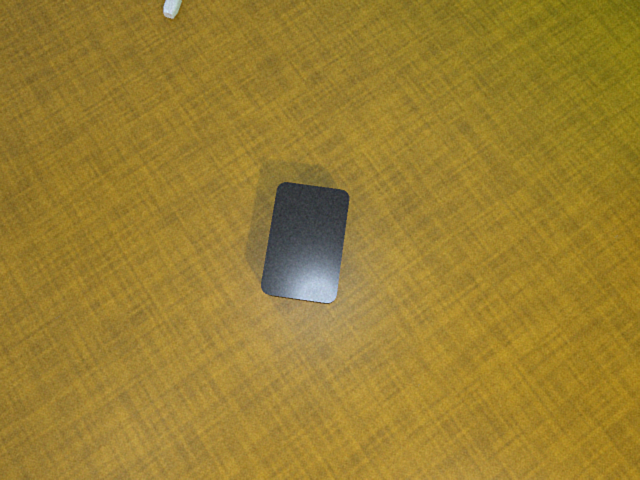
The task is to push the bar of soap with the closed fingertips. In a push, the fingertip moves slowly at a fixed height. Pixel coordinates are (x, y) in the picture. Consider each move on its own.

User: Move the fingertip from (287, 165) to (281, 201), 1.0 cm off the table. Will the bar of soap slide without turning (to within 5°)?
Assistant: No.

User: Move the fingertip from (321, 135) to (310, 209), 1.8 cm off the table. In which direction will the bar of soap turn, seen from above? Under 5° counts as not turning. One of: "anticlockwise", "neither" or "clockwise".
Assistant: neither

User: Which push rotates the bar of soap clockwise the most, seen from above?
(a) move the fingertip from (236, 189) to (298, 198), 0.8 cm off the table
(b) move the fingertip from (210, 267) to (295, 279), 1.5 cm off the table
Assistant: (a)

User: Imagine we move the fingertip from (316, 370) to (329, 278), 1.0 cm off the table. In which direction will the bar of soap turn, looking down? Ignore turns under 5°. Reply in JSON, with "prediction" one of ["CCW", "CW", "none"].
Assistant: {"prediction": "CCW"}

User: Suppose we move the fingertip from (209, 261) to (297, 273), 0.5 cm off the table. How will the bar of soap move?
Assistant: It slides, and turns counterclockwise by about 30° (seen from above).

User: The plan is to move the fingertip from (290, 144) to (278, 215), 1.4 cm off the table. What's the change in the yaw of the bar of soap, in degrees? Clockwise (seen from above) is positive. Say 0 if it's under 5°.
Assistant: -18

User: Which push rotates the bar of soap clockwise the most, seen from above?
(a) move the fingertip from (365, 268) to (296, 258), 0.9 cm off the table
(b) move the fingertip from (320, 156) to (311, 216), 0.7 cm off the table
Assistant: (a)
